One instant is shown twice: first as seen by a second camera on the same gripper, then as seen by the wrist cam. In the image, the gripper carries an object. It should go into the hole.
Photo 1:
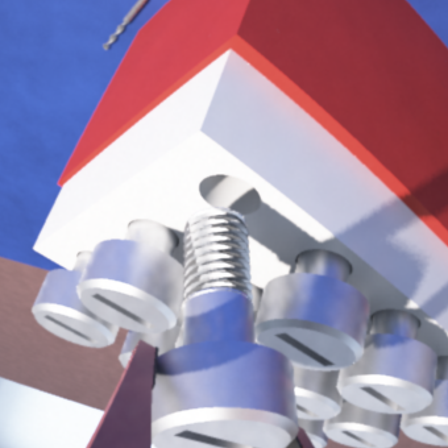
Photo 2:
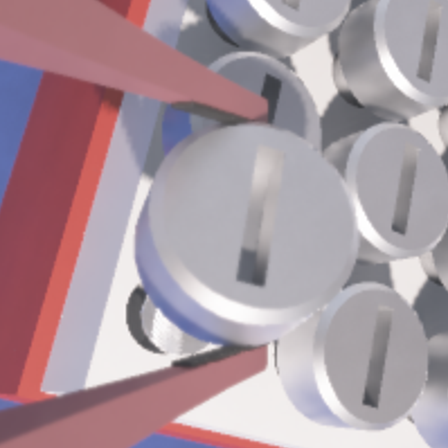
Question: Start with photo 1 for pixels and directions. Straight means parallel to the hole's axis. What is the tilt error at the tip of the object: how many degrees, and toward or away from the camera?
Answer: 9.3° away from the camera
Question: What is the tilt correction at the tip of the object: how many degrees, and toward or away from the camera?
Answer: 9.3° toward the camera
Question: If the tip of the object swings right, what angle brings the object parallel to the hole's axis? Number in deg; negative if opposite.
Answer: 15.0
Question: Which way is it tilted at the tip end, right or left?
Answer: left
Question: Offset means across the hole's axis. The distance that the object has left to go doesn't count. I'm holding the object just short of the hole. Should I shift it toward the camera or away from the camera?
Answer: I should shift it away from the camera.
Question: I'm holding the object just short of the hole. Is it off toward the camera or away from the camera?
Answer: It's off toward the camera.
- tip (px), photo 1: [216, 226]
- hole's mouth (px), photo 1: [229, 195]
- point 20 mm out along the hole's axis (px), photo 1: [213, 246]
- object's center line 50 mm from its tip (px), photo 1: [220, 376]
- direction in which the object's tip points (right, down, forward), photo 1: [0.02, -0.82, 0.57]
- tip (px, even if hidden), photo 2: [179, 317]
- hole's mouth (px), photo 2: [163, 314]
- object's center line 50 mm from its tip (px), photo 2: [233, 249]
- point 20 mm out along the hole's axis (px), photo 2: [196, 309]
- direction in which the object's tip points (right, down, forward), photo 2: [-0.30, 0.35, 0.89]
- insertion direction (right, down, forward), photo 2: [-0.51, 0.14, 0.85]
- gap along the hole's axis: 14.3 mm
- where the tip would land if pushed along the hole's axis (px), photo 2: [156, 320]
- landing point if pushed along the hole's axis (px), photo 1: [227, 190]
